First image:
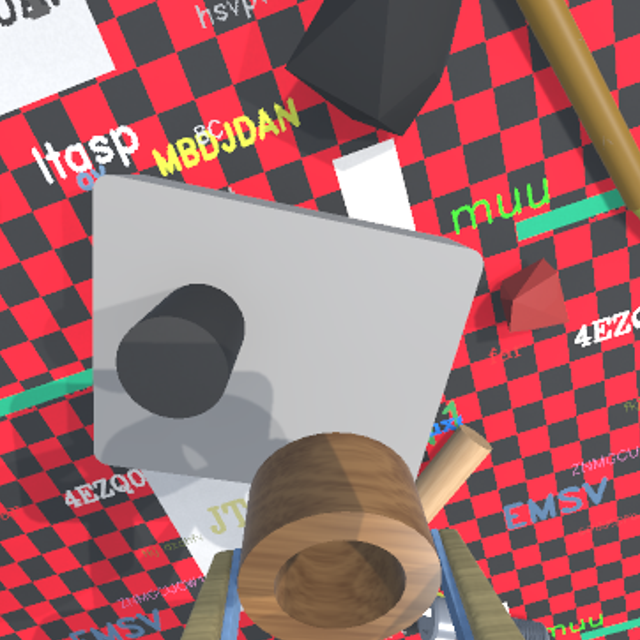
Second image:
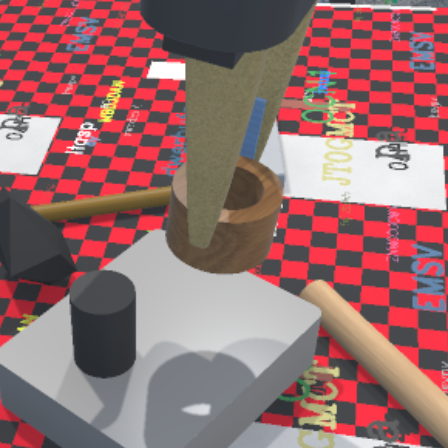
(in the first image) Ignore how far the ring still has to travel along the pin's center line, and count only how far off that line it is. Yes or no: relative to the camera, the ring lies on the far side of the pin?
Yes
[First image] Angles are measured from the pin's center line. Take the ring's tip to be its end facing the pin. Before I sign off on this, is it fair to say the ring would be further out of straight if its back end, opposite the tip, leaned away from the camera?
Yes
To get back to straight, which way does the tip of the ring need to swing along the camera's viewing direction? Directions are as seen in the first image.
Away from the camera
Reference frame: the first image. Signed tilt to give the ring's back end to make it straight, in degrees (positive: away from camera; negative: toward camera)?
-5°
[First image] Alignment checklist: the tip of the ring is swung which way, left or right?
left
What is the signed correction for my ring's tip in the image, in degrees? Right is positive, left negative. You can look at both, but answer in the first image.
2°
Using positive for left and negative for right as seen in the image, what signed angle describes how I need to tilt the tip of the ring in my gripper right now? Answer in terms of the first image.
-2°
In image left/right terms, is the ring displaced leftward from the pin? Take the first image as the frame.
No
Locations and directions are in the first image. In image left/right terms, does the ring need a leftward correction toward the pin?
Yes
